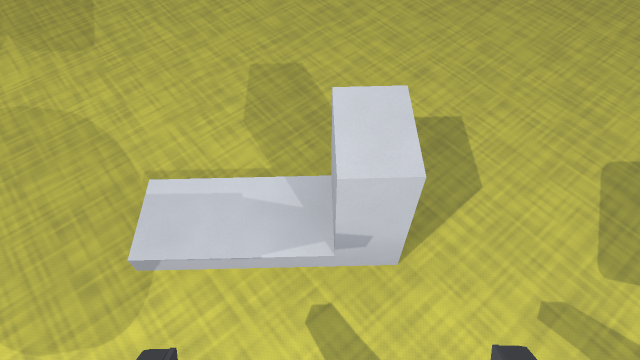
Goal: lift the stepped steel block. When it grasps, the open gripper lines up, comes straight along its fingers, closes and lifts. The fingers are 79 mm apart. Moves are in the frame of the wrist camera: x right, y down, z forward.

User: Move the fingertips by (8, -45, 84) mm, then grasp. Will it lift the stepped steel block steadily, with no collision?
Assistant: Yes.

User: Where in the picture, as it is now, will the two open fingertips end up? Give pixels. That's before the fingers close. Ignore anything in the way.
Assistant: (258, 180) and (431, 178)

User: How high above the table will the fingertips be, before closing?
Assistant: 29 mm

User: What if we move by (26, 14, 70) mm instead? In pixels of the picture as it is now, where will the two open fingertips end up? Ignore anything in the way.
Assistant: (296, 320) and (484, 318)

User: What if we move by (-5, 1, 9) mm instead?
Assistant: (169, 348) and (457, 345)
